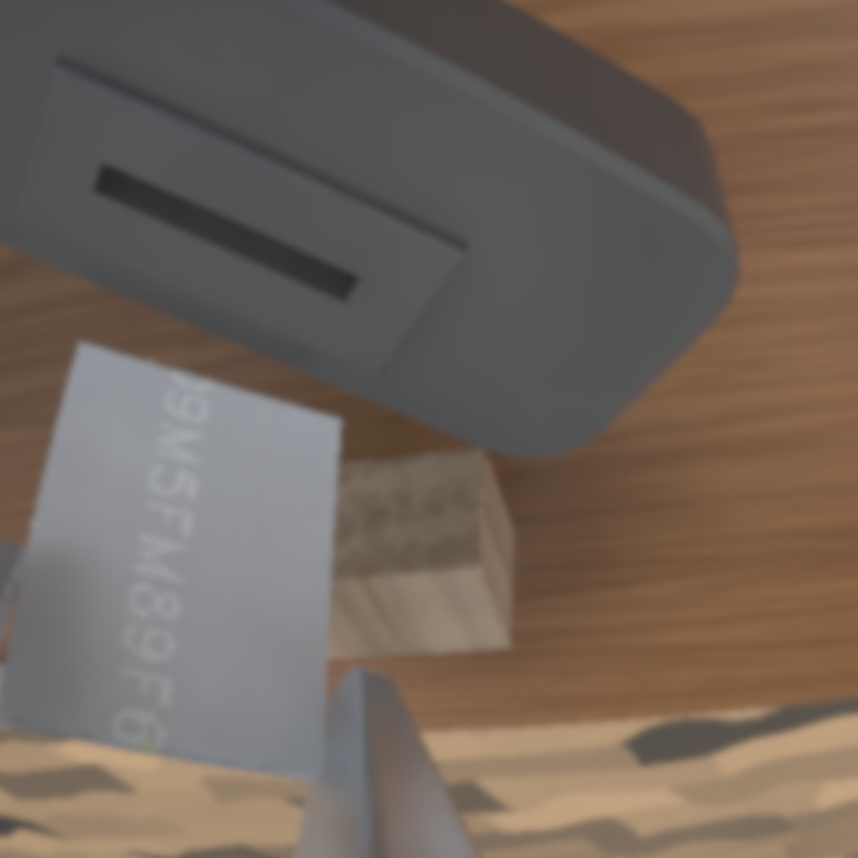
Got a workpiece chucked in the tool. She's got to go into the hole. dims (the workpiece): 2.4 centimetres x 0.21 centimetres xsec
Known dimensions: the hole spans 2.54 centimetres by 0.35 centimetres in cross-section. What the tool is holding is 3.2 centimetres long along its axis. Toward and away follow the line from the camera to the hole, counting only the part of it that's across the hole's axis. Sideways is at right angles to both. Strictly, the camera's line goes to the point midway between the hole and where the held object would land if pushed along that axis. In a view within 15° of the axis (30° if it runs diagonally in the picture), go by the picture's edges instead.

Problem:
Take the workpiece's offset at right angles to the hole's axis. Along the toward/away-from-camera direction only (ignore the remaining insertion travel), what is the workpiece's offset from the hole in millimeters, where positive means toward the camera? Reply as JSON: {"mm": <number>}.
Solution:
{"mm": -8}
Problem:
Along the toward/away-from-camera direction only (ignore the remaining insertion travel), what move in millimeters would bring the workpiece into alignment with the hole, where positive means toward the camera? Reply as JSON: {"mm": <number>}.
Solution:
{"mm": 8}
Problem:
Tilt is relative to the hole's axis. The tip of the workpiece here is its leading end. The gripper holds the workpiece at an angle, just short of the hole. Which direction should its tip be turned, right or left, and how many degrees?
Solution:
Right, 7 degrees
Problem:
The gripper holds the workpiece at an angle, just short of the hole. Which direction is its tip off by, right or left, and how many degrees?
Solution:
Left, 7 degrees
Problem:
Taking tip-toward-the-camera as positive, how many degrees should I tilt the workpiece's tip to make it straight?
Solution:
-5 degrees
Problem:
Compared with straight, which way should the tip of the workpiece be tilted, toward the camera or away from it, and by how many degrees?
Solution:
Away from the camera, 5°
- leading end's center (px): (210,386)
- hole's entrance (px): (225,233)
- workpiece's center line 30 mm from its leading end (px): (163,727)
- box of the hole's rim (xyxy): [91, 161, 361, 303]
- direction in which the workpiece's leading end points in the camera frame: [-0.05, -0.83, 0.55]
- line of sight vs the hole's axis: 40 degrees
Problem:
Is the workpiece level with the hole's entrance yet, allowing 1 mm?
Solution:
no
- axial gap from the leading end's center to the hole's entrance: 11 mm
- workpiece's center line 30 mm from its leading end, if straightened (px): (116,702)
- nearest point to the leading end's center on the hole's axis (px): (192,311)
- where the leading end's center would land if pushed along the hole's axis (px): (238,306)
